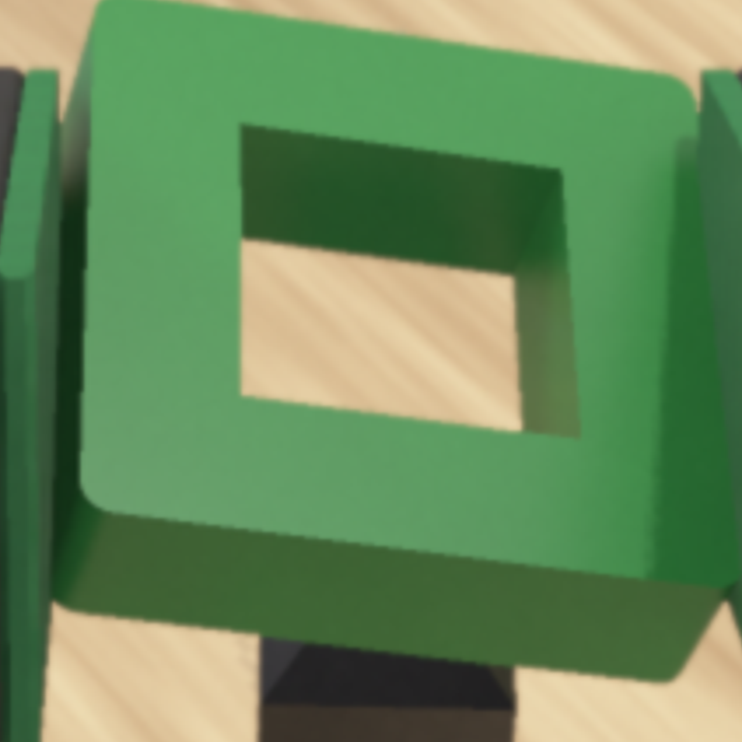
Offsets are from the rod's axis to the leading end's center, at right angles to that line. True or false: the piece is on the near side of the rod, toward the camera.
False
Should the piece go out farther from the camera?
No
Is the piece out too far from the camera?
Yes
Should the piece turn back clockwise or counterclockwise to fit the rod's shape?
clockwise
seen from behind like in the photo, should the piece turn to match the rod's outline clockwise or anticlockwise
clockwise
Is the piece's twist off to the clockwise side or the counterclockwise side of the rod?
counterclockwise
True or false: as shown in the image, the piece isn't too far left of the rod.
False
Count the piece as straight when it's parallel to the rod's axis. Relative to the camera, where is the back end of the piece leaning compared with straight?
Toward the camera
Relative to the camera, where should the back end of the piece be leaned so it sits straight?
Away from the camera
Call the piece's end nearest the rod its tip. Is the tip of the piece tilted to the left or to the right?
The tip is tilted to the left.
